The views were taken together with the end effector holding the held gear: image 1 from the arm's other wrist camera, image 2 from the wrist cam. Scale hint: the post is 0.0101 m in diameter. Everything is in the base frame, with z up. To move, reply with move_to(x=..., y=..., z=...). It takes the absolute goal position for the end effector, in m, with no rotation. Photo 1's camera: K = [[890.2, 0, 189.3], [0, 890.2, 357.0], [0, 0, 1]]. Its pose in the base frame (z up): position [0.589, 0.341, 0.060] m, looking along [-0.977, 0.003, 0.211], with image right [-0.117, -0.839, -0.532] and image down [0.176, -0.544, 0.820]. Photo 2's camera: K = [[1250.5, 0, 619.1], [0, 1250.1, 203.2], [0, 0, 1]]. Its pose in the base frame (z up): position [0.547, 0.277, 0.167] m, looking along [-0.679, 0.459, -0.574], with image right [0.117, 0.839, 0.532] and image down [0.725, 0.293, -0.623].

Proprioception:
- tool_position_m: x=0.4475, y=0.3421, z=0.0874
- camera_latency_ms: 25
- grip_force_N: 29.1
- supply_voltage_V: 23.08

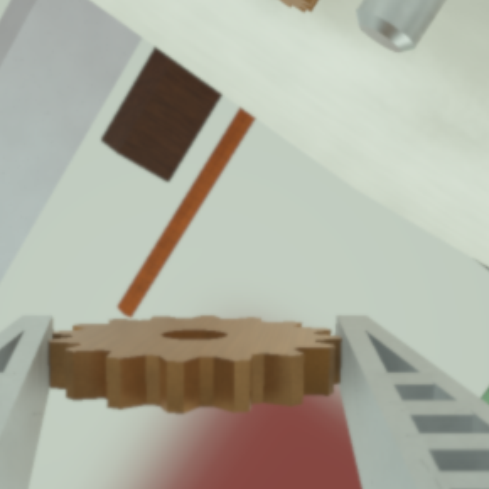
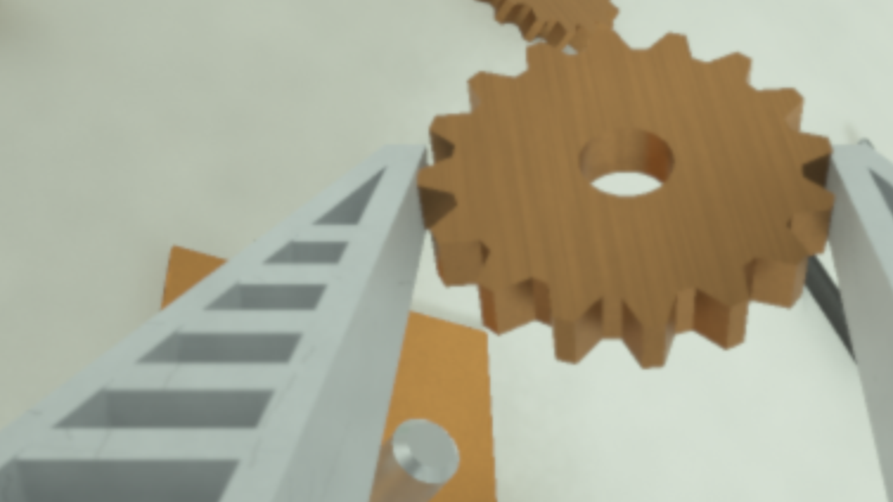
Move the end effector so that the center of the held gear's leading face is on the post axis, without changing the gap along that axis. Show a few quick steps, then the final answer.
Now at x=0.4475, y=0.3421, z=0.0874
Move by x=0.0009, y=0.0007, z=0.0000
x: 0.4475 + 0.0009 = 0.4484
y: 0.3421 + 0.0007 = 0.3428
z: 0.0874 + 0.0000 = 0.0874
Answer: move_to(x=0.4484, y=0.3428, z=0.0874)
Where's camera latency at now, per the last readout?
25 ms
